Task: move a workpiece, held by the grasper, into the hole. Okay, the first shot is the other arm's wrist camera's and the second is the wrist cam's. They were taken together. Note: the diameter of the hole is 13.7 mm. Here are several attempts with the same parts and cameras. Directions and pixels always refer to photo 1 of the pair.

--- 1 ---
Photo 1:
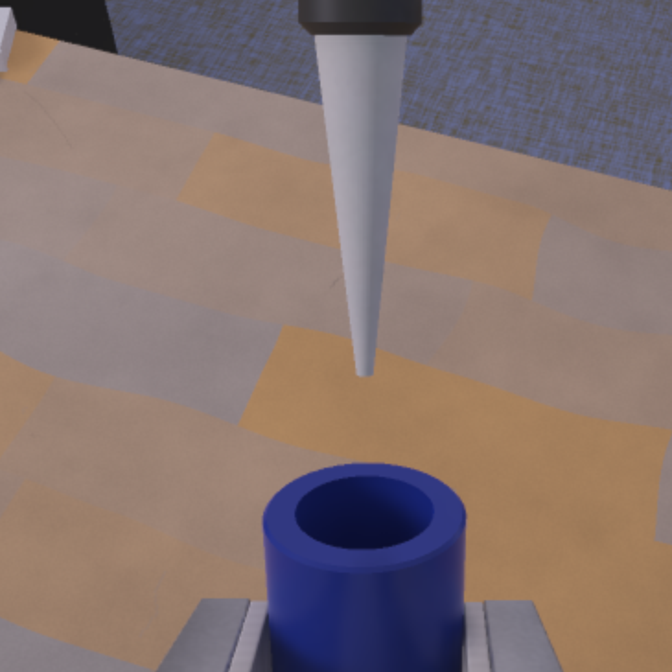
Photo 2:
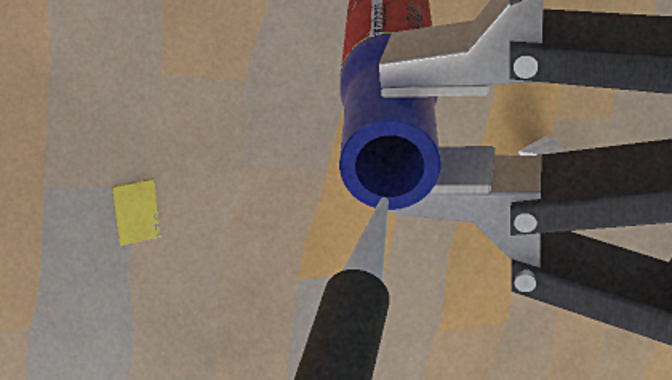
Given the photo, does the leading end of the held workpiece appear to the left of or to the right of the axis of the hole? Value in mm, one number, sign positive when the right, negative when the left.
0.3
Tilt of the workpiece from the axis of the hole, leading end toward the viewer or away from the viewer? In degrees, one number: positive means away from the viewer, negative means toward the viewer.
-8
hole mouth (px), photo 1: [364, 510]
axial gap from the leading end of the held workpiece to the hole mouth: 14.3 mm

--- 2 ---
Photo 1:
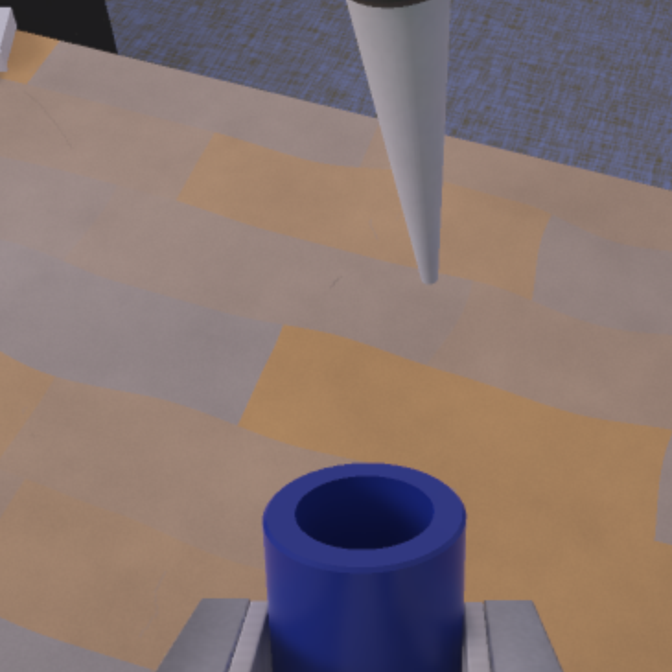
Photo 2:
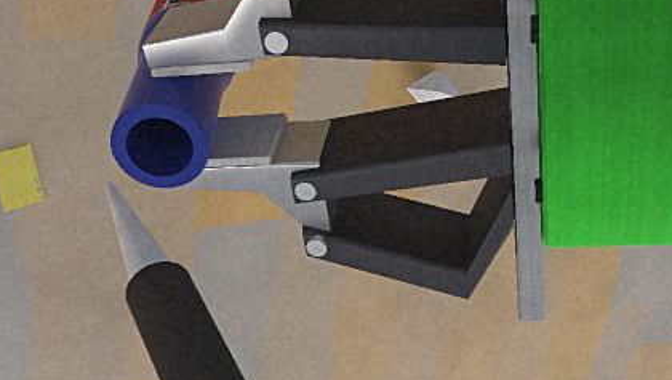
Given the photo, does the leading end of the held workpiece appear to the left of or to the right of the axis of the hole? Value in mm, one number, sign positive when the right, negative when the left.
6.3
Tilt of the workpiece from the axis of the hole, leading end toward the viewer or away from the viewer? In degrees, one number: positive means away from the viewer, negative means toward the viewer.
25
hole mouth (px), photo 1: [364, 510]
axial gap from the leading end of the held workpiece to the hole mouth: 22.7 mm

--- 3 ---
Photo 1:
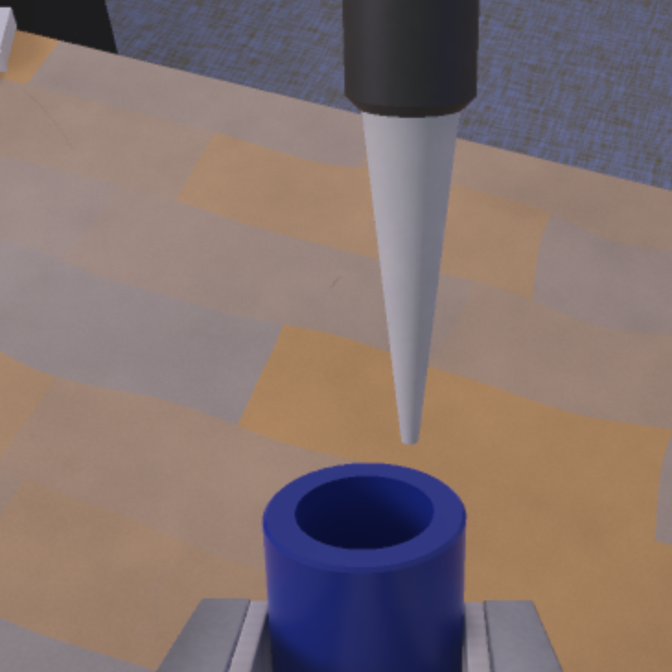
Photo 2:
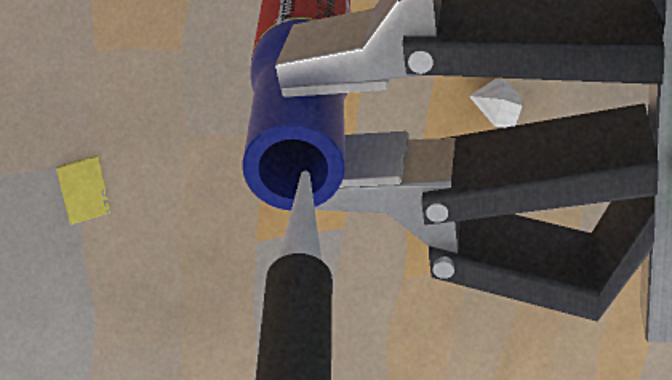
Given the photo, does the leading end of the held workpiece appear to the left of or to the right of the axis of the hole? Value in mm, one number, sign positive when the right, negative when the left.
4.3
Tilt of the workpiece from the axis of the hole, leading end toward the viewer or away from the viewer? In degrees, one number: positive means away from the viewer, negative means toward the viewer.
0
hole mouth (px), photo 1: [364, 510]
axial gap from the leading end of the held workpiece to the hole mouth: 9.7 mm

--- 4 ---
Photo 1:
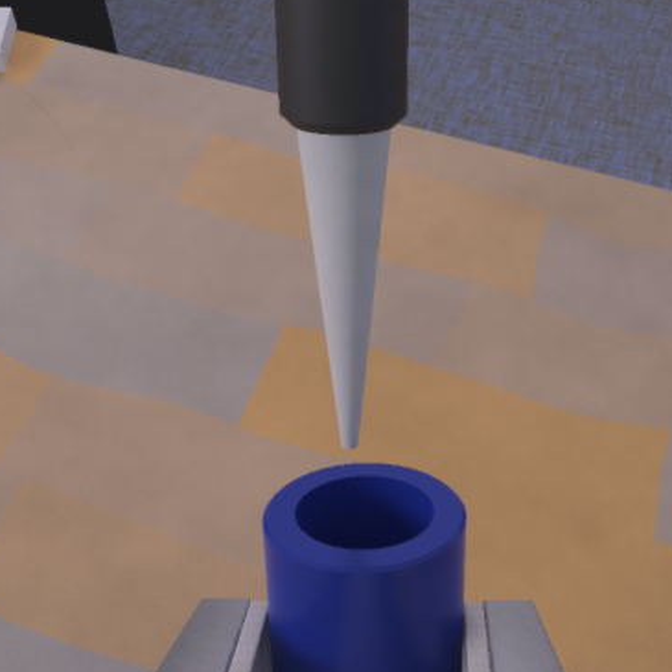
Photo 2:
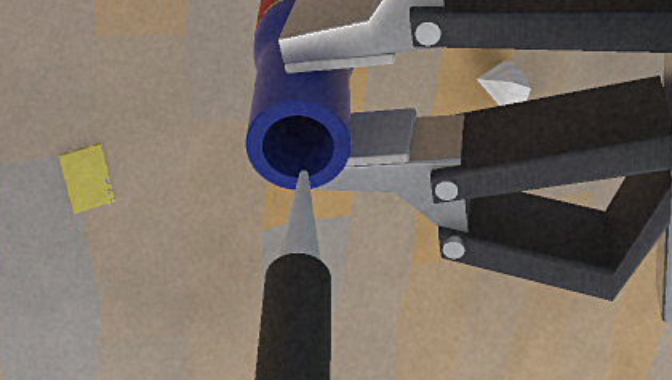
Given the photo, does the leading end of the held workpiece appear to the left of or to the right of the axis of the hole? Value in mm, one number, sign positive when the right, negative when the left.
-1.3
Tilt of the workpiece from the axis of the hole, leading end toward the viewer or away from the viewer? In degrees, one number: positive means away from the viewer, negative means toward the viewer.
0
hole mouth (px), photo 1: [364, 510]
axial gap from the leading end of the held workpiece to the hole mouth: 7.9 mm

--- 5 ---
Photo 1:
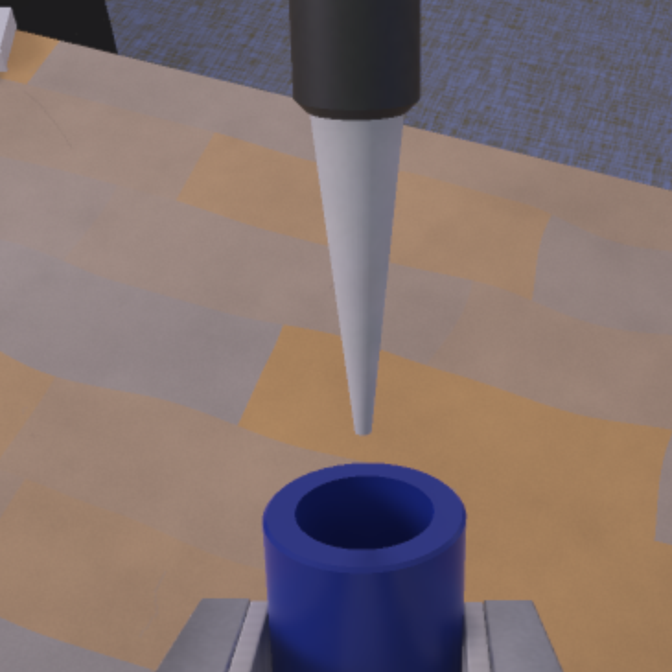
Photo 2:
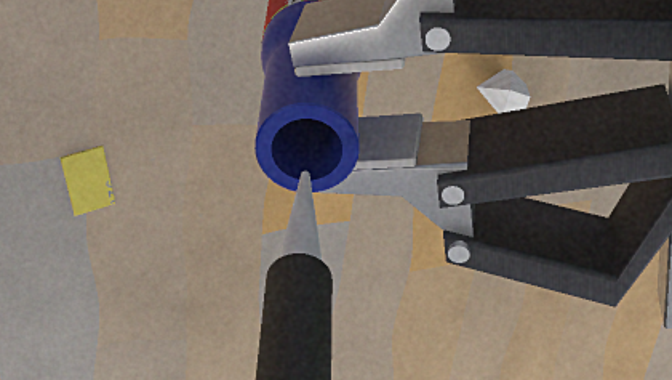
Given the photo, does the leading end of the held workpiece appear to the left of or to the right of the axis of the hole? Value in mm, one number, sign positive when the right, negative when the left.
0.0
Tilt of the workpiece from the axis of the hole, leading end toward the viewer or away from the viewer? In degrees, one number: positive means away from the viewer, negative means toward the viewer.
0
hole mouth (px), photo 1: [364, 510]
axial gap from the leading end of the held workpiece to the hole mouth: 8.8 mm

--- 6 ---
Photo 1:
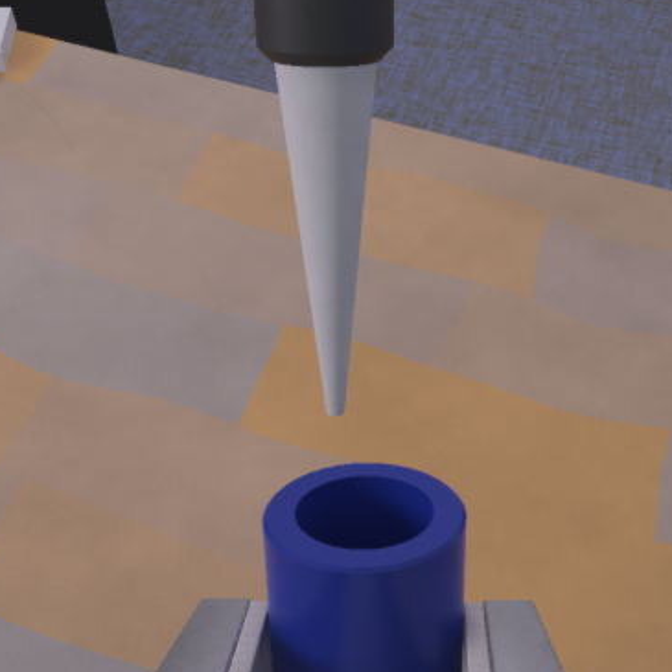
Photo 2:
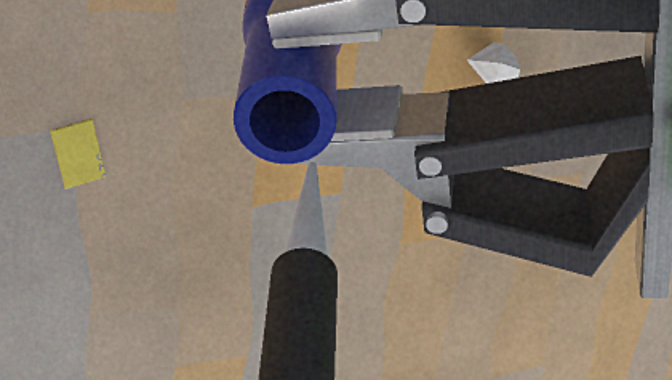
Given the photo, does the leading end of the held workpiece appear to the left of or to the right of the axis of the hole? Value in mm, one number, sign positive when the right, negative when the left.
-2.5
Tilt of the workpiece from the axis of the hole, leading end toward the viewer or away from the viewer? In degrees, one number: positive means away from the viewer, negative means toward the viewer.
-1
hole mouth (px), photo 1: [364, 510]
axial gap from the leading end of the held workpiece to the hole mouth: 13.5 mm
